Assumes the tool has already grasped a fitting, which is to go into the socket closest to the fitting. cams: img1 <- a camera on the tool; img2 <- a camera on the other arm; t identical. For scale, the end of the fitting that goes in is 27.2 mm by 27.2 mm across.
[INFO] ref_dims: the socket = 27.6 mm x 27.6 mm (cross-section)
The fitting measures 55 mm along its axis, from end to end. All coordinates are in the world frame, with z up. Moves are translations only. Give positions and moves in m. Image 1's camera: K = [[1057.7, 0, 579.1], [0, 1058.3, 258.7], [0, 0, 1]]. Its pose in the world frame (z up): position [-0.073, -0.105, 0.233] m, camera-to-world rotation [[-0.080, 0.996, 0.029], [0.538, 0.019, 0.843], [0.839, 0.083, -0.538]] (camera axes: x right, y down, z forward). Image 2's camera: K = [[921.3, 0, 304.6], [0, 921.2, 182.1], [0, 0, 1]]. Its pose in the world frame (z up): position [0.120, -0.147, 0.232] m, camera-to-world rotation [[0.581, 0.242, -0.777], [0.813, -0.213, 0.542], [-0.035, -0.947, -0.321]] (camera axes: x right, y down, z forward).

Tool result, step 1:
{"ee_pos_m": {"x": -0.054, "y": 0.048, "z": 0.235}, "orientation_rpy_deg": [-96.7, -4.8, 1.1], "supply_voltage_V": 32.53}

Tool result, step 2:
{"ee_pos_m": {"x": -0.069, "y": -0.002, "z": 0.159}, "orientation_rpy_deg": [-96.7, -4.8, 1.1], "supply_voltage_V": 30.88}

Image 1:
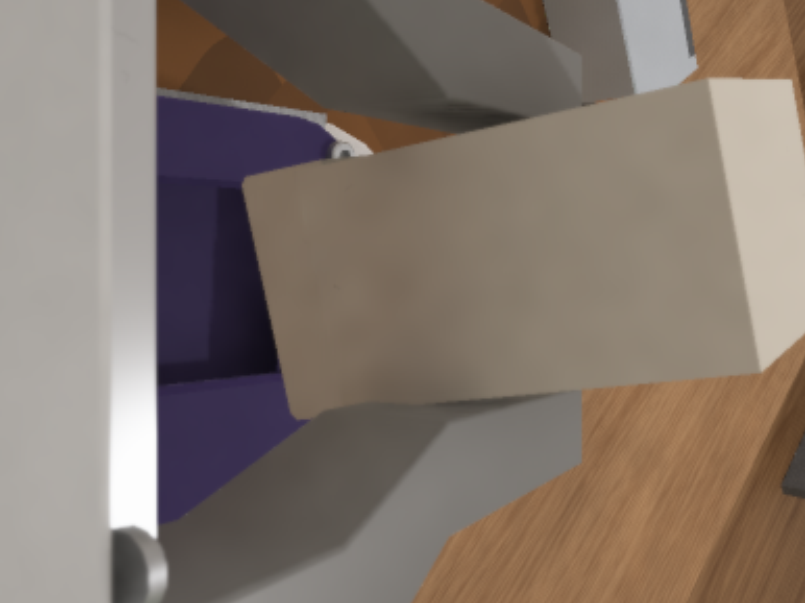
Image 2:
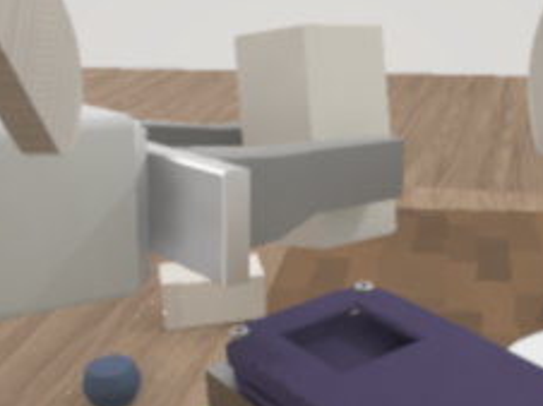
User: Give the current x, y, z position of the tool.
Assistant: {"x": -0.069, "y": -0.002, "z": 0.159}

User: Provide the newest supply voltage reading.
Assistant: 30.88 V

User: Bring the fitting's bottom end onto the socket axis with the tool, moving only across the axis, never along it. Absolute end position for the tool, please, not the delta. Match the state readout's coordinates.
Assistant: {"x": -0.066, "y": 0.003, "z": 0.159}

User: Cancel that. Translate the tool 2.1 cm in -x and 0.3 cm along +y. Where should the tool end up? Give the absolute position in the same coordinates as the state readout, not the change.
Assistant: {"x": -0.090, "y": 0.001, "z": 0.159}
